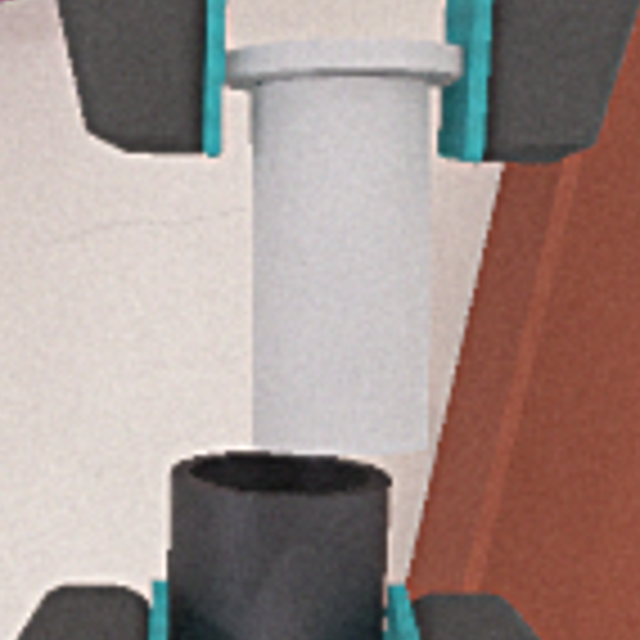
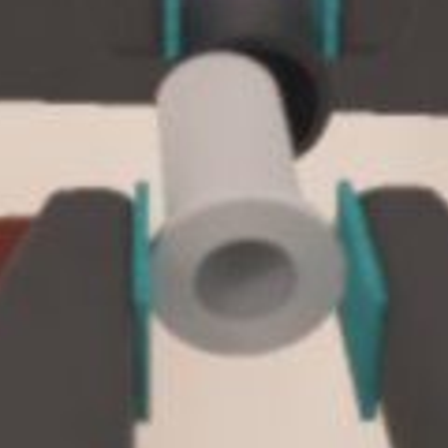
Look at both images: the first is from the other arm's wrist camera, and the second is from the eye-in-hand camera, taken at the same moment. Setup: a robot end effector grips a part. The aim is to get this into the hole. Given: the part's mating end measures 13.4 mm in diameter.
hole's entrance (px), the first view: (280, 473)
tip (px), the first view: (339, 445)
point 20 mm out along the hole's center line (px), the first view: (290, 212)
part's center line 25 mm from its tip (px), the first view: (340, 113)
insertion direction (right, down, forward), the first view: [-0.02, 0.98, 0.20]
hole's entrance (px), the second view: (255, 105)
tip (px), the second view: (217, 107)
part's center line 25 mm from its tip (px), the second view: (240, 251)
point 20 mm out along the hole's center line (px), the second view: (272, 197)
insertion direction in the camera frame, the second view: [0.00, -0.41, 0.91]
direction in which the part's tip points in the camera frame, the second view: [-0.03, -0.50, 0.87]
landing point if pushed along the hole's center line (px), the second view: (216, 97)
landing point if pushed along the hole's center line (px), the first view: (338, 477)

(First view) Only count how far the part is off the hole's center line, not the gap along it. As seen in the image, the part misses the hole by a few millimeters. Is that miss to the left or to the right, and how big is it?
To the right, 4.5 mm

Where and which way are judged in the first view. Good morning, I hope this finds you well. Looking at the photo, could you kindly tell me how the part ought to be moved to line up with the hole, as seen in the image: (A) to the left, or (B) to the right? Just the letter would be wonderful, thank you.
A

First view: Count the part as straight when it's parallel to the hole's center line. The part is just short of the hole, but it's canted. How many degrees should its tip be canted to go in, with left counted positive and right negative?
+2°

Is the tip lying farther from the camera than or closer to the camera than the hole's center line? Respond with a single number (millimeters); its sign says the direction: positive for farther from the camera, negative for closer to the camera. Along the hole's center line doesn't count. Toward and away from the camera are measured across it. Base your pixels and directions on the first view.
-0.6

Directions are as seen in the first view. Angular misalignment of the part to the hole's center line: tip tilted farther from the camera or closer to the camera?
closer

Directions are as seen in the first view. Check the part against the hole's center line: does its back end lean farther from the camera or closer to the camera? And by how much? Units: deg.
farther, 5°

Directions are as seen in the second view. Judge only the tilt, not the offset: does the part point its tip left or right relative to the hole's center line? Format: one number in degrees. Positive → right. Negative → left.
-1

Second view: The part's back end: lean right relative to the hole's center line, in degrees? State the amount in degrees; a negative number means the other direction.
1
